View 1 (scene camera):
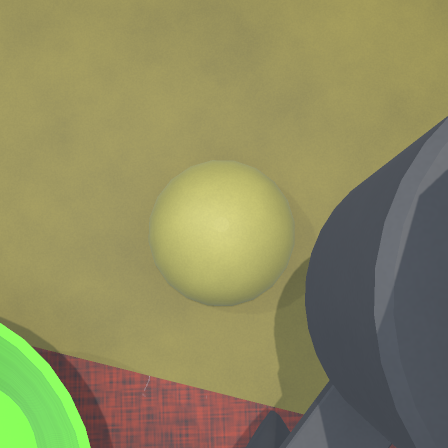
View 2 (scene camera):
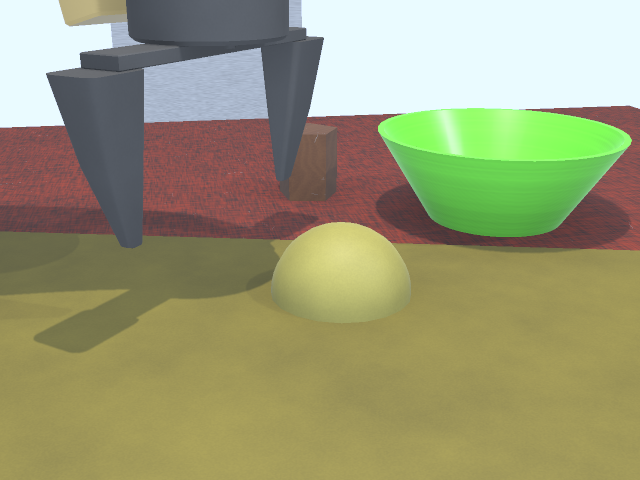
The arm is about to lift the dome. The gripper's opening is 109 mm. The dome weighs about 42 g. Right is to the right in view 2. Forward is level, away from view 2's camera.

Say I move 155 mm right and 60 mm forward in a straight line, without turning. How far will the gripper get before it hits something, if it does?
About 52 mm
